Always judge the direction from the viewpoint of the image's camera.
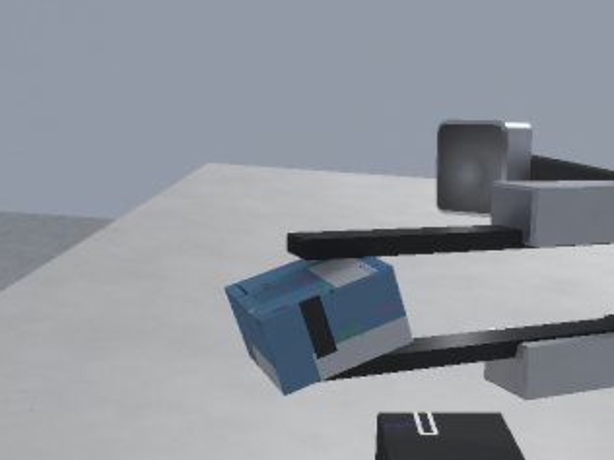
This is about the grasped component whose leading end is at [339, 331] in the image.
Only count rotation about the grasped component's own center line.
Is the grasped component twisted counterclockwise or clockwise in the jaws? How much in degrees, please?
18 deg counterclockwise
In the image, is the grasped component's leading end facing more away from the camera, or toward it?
Toward
